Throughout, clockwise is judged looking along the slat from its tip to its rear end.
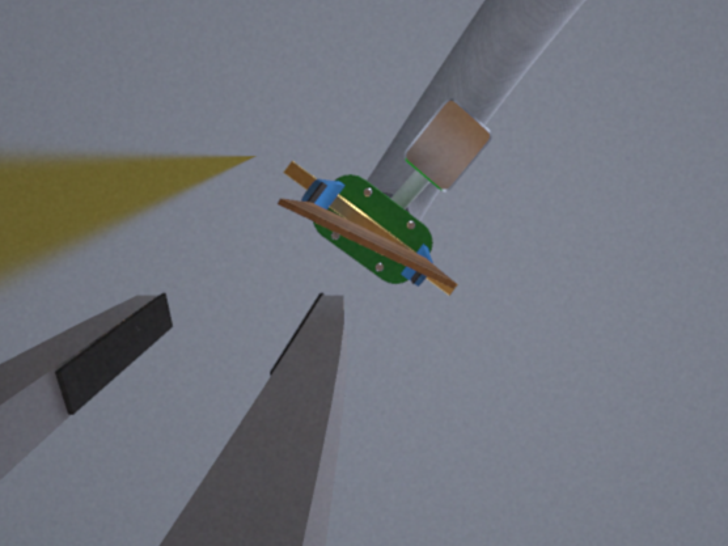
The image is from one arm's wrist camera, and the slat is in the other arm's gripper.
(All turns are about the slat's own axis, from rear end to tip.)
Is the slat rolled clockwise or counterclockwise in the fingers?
counterclockwise
